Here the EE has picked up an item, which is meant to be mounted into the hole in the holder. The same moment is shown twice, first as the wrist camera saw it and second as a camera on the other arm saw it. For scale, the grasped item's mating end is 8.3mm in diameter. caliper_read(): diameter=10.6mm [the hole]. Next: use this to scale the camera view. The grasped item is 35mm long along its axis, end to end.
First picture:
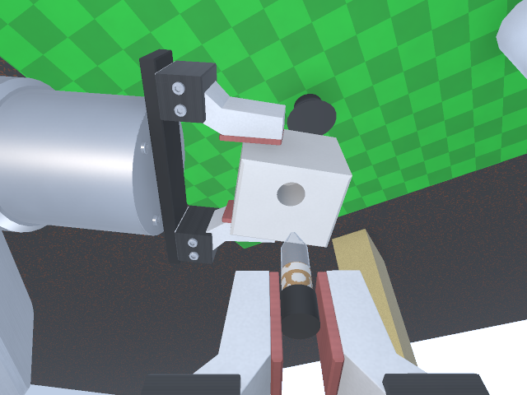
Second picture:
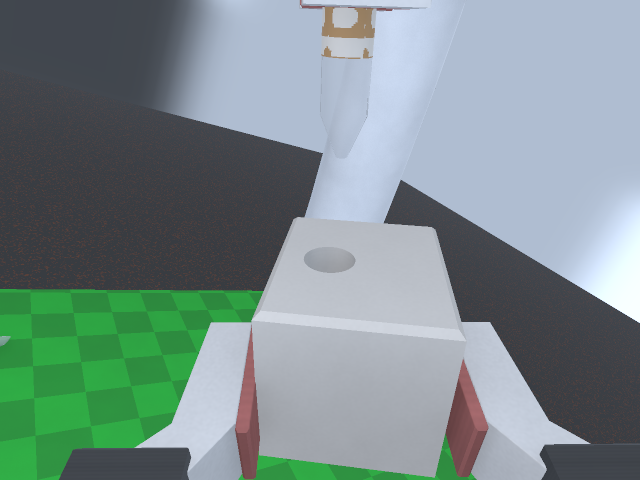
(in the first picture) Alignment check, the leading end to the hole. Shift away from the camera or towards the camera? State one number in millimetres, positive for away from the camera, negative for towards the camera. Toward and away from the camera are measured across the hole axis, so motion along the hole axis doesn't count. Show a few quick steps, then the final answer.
The first picture: leading end at (293, 234), hole at (291, 194)
The second picture: leading end at (341, 156), hole at (329, 259)
Let g be the gap along the axis, d the offset away from the first picture's camera, and s the offset to the right in the first picture
s ≈ -0.9 mm
In the first picture it looks 12.9 mm out along the axis: 0.55 g + 0.84 d + 0.01 s = 12.9
In the second picture it looks 18.6 mm out along the axis: 0.87 g + 0.12 d + 0.49 s = 18.6
Solving: g = 21.7 mm, d = 1.1 mm
=> -1.1
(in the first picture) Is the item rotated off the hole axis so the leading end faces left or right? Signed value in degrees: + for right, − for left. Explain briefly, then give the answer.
Leading end at (293, 234)
30 mm back along its center line: (298, 310)
If it were straight, that would be at (301, 310)
The difference has a component of 2.9 px left
At about 3.97 px/mm, that's 2.9 / 3.97 = 0.7 mm
Its back end leans asin(0.7 / 30) = 1° that way, so its leading end points right
=> +1
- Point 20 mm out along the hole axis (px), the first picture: (295, 227)
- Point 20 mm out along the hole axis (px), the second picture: (333, 165)
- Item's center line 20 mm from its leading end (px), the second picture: (348, 34)
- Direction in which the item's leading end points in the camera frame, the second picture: [-0.03, 0.88, 0.48]
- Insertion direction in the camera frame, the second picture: [-0.03, 0.89, 0.45]
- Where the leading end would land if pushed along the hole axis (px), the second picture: (336, 260)
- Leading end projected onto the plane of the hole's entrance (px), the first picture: (288, 197)
